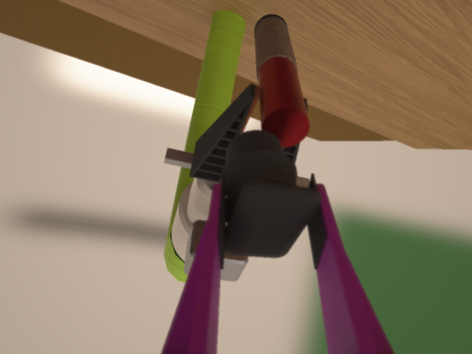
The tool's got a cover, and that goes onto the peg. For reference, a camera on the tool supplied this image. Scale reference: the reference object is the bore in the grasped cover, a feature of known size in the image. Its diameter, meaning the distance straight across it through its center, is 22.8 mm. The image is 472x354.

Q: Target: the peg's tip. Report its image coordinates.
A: (285, 128)

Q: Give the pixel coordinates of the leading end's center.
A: (253, 151)

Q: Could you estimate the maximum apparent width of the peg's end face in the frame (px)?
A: 49 px

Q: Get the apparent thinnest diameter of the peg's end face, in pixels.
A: 39 px

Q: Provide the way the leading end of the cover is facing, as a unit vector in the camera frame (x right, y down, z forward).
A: [-0.11, -0.69, 0.71]

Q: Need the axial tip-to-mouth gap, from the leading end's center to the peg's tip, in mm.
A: 1.5 mm

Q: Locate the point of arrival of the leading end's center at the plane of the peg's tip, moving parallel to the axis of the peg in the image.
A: (253, 149)

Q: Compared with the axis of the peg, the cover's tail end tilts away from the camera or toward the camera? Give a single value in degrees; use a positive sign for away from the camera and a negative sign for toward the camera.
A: 1

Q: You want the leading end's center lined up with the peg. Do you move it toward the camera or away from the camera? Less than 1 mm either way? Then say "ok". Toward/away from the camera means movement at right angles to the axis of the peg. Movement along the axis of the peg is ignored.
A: toward

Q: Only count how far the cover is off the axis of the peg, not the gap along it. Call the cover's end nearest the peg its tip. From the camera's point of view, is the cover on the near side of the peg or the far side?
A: The far side.

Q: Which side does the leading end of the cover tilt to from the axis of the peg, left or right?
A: left

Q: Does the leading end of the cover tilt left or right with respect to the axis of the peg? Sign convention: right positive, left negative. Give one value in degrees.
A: -6
